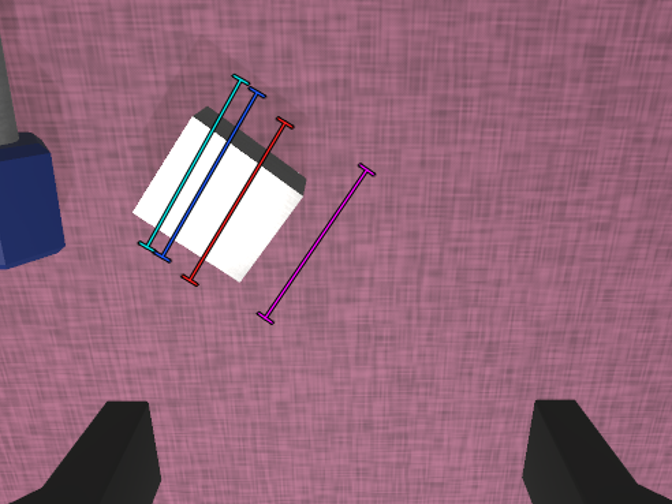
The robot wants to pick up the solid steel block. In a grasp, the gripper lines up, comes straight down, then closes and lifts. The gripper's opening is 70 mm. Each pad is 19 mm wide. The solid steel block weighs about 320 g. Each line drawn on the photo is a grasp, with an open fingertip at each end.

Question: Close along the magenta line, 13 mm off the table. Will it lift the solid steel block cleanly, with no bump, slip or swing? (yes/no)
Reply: no
